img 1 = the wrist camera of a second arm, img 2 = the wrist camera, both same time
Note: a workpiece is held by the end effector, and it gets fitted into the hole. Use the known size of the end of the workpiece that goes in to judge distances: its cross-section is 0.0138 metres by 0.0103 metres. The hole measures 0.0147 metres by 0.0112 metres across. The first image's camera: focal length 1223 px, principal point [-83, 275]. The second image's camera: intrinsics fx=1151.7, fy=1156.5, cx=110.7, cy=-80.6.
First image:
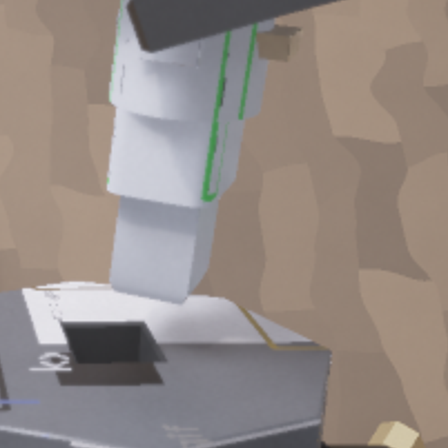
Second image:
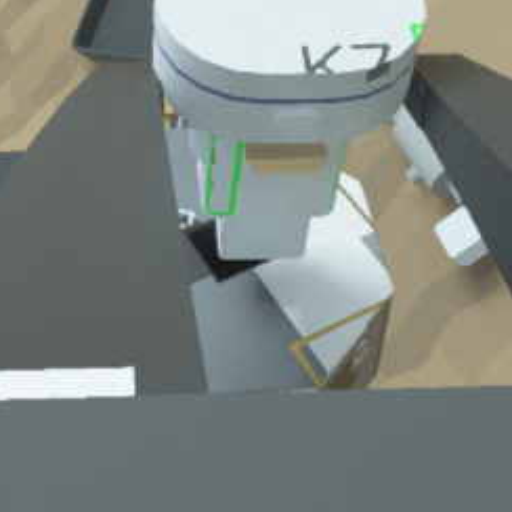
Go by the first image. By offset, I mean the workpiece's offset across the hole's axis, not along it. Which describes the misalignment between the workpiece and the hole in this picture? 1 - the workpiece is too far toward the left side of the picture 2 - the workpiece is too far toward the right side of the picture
2

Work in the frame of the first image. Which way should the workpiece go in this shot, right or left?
It should go left.

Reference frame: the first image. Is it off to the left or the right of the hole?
right

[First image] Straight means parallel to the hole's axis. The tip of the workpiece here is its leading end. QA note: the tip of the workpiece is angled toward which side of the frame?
Left

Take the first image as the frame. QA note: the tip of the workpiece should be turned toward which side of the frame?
Right

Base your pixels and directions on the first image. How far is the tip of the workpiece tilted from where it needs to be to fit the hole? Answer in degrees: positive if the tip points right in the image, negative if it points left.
-4°

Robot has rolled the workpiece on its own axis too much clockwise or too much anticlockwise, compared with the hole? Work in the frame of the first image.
clockwise

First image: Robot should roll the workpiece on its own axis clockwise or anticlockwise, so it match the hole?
anticlockwise
